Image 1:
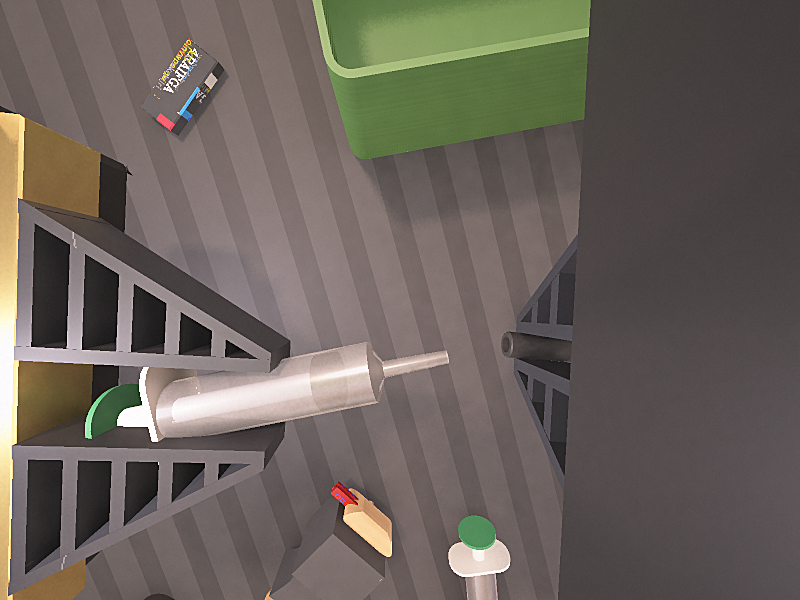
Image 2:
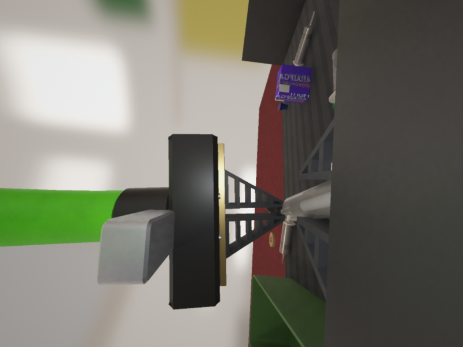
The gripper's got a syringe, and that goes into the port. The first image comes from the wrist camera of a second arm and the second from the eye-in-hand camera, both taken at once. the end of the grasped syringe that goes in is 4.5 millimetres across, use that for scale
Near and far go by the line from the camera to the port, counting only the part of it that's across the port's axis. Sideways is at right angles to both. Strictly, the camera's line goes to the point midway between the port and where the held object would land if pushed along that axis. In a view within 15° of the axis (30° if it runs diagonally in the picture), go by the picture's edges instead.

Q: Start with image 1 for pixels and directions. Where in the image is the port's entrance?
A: [505, 344]
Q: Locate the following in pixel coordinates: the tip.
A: [447, 356]
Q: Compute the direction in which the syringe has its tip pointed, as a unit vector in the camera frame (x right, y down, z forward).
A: [0.98, -0.20, -0.01]
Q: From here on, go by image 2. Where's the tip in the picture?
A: [282, 211]
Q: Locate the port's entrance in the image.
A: [284, 211]
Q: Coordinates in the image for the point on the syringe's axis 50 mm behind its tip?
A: [318, 202]
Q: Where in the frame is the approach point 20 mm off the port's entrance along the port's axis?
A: [292, 216]
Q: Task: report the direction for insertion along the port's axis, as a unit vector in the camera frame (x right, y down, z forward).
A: [-0.01, 0.04, 1.00]
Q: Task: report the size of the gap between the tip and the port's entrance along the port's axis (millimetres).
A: 20 mm
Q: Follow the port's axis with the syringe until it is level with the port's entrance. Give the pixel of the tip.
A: [276, 207]
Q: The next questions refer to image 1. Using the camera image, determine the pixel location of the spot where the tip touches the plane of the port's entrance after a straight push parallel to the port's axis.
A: [517, 361]
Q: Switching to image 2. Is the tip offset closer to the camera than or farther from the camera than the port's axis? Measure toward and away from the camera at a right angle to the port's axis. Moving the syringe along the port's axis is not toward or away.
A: closer
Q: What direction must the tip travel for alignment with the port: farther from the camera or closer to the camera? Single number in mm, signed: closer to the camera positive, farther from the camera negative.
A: -9
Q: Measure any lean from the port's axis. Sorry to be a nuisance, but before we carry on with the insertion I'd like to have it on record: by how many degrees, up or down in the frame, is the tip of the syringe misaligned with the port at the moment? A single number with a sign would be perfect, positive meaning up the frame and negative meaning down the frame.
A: -16°
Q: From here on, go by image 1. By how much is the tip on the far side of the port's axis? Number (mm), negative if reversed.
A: -7
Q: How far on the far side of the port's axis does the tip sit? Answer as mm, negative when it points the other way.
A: -7
